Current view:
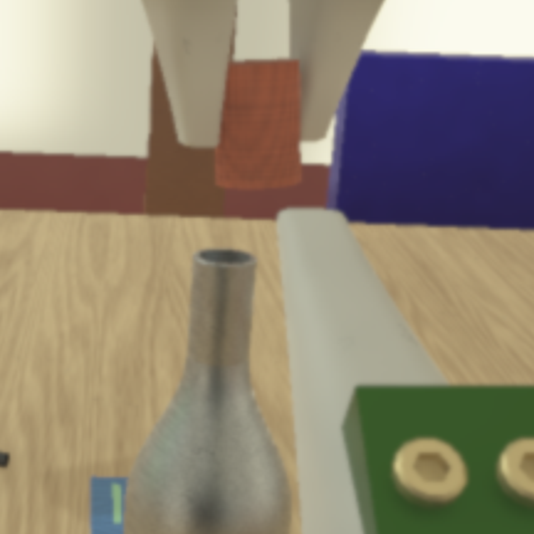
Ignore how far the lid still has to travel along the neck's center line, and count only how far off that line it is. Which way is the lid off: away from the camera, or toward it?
away
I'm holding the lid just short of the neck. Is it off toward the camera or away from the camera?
It's off away from the camera.
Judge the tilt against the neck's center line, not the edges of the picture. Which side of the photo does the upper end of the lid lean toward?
The left.
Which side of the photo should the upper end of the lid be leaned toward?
The right.
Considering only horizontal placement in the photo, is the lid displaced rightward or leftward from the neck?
It's displaced rightward.
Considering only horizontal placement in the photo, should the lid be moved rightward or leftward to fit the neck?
It should be moved leftward.
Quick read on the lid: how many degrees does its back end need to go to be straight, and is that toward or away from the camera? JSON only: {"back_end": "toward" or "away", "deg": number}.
{"back_end": "toward", "deg": 3}
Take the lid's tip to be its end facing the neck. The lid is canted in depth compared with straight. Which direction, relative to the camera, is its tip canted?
Toward the camera
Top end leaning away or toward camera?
away
